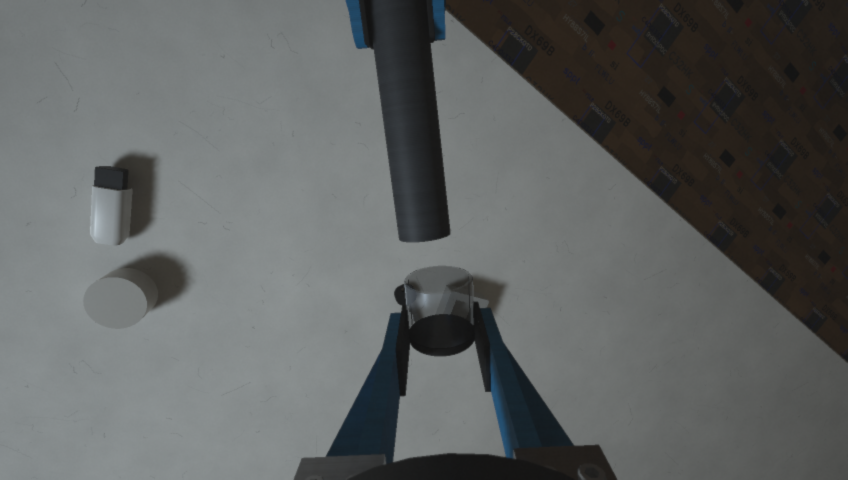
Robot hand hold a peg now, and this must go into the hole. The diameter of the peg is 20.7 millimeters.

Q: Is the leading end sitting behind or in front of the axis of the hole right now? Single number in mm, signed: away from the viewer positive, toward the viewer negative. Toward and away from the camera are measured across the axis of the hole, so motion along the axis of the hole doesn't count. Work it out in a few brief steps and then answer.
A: Leading end at (424, 236), hole at (438, 278)
Gap along the axis ≈ 10.3 mm
Pushed straight in, it lands at (426, 260)
Its miss has a component of 18.4 px away from the viewer
Scale that way ≈ 0.99 px/mm
Offset = 18.4 / 0.99 = 18.6 mm
Final answer: 18.6
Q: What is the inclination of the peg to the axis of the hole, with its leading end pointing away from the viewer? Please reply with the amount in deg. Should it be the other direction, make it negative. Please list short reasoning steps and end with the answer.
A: If it were straight, the peg would be seen about 72° from end-on
It's seen about 78° from end-on
Its tail end leans 78 - 72 = 6° away from the viewer, so its leading end points toward the viewer
Final answer: -6
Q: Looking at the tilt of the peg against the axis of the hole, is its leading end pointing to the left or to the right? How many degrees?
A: right, 3°
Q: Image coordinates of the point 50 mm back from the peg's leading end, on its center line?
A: (409, 105)
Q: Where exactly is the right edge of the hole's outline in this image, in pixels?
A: (469, 276)
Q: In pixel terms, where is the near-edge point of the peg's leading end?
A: (424, 241)
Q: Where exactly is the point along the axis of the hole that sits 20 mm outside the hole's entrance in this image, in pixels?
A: (435, 225)
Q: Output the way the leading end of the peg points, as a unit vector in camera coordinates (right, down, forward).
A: [0.12, 0.97, 0.21]
